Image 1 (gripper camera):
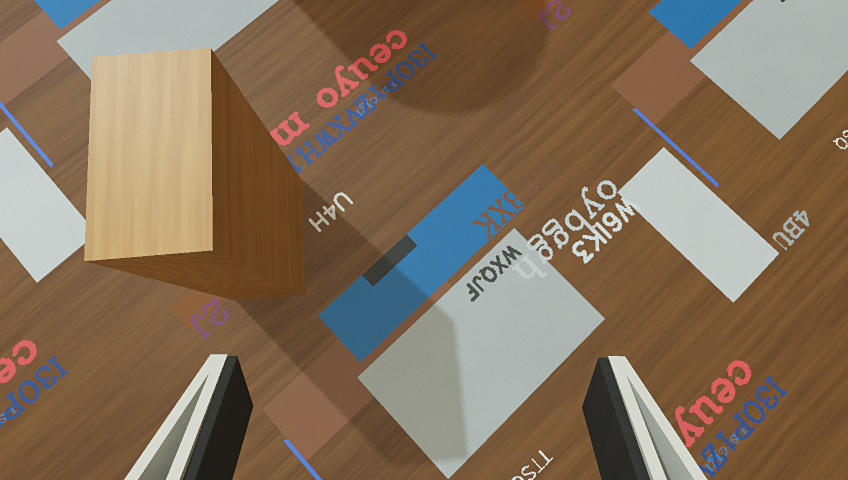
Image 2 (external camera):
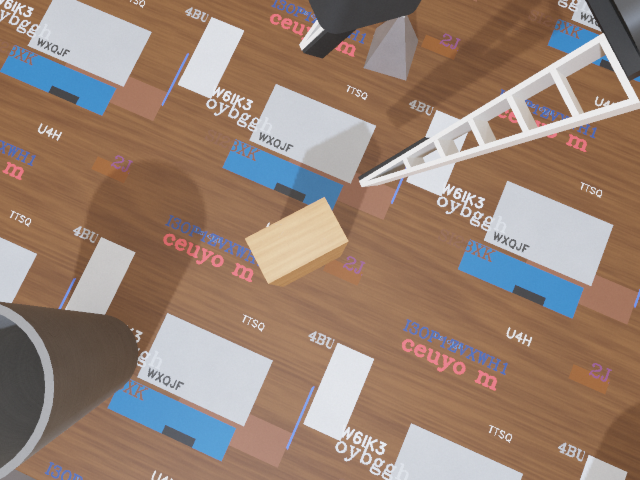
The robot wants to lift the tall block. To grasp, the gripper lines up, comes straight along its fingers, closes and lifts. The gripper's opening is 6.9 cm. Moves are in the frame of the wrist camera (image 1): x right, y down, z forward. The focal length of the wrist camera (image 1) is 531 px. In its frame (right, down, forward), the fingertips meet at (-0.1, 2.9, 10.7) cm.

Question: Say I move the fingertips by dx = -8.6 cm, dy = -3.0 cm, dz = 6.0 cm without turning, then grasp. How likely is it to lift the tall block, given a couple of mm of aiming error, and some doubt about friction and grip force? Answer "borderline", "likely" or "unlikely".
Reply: unlikely
